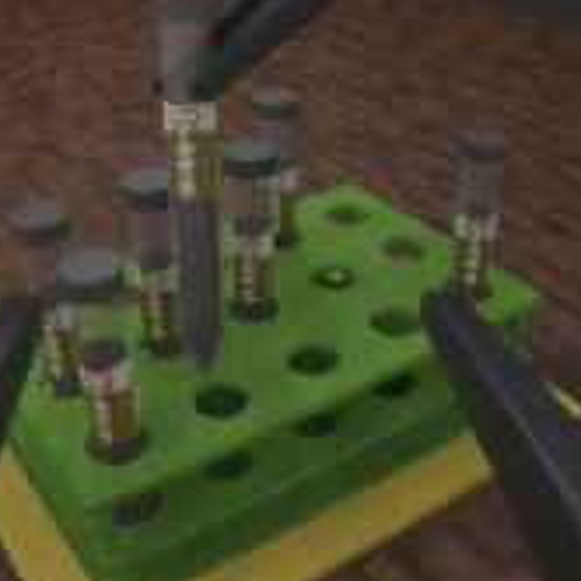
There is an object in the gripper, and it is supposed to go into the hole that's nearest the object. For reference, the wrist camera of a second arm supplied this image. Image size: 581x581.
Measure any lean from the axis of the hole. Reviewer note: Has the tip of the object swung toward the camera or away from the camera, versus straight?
The tip has swung 15° toward the camera.

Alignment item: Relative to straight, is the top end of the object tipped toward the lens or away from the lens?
The top end is tipped 15° away from the lens.

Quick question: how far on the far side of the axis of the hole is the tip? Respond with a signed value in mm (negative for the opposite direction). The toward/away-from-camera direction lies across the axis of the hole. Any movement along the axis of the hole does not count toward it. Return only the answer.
-3

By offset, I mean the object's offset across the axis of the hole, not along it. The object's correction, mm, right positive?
4 mm

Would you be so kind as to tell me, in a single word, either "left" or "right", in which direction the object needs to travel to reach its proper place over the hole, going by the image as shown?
right

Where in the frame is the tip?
(205, 373)

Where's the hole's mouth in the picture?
(220, 397)

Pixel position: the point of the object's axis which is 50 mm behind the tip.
(195, 213)

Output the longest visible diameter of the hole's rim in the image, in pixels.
56 px

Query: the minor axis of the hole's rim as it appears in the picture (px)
36 px

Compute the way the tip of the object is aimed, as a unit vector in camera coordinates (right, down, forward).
[0.05, 0.94, 0.34]

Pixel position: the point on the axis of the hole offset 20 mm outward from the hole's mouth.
(217, 346)

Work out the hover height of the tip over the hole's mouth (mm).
12 mm

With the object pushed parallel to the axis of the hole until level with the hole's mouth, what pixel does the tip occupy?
(207, 403)

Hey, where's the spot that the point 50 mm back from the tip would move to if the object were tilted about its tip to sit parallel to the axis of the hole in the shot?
(194, 230)
